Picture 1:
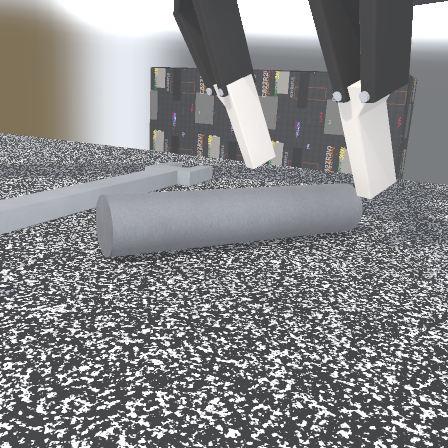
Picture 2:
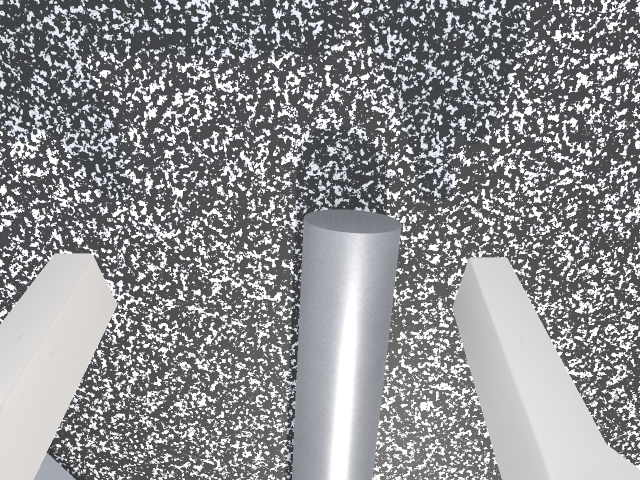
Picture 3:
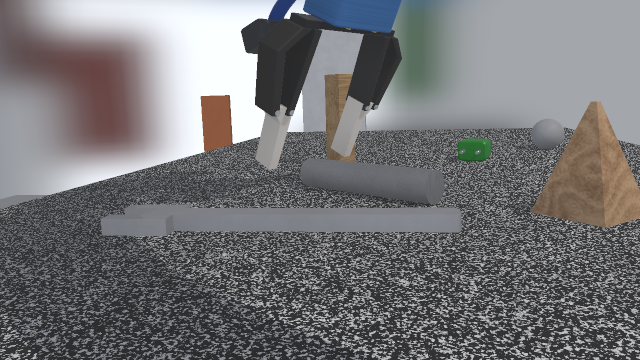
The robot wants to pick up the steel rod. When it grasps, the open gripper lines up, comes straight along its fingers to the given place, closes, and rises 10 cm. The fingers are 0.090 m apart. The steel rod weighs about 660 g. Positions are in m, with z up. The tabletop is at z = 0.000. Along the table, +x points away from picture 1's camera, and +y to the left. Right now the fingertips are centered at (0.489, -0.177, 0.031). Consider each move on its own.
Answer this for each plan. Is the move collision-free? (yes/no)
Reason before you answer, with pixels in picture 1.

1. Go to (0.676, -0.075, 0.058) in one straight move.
Path of the gripper's tip: (310, 173) to (173, 109)
Height above the table: 0.031 m to 0.058 m
Nothing is in the way.
Answer: yes

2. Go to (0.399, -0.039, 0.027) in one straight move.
Path of the gripper's tip: (310, 173) to (12, 196)
Height above the table: 0.031 m to 0.027 m
Nothing is in the way.
Answer: yes
